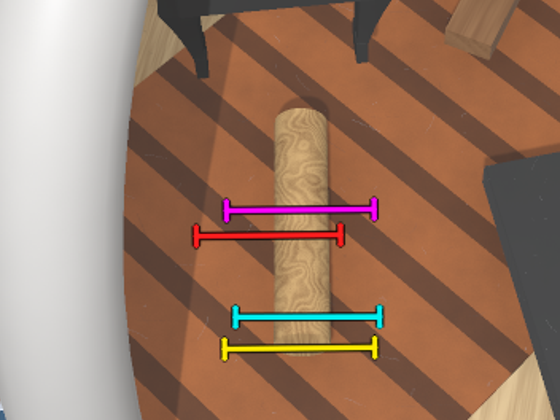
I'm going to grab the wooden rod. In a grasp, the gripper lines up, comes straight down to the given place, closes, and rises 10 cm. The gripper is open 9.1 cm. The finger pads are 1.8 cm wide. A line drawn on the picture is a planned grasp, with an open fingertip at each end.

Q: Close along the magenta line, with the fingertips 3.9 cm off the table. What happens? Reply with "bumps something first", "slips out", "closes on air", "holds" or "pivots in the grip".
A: closes on air
